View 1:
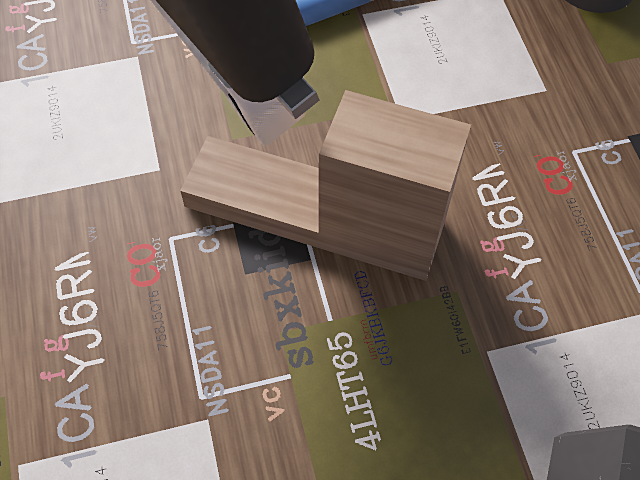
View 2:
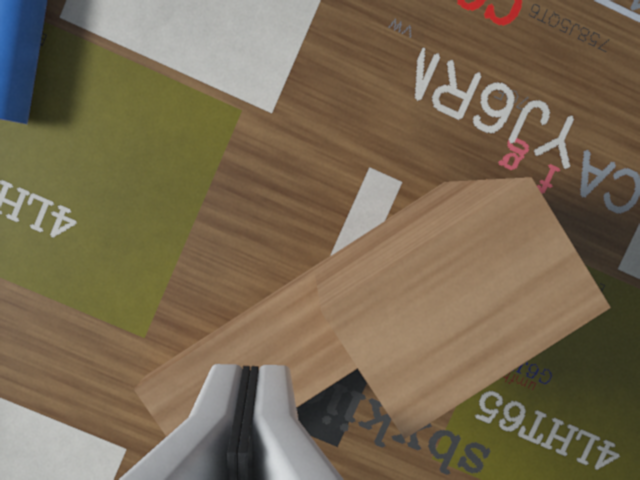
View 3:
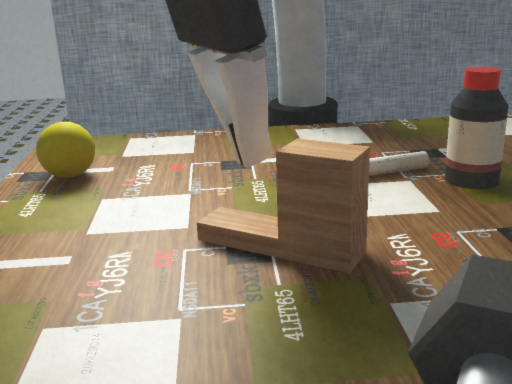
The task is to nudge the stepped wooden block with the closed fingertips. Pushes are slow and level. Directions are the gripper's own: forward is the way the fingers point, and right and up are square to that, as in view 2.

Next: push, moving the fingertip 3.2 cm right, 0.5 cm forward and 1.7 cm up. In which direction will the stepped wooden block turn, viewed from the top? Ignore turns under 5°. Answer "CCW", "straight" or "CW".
straight

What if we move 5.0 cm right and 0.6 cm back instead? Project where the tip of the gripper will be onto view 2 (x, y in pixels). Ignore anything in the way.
[475, 424]

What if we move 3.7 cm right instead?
[413, 408]
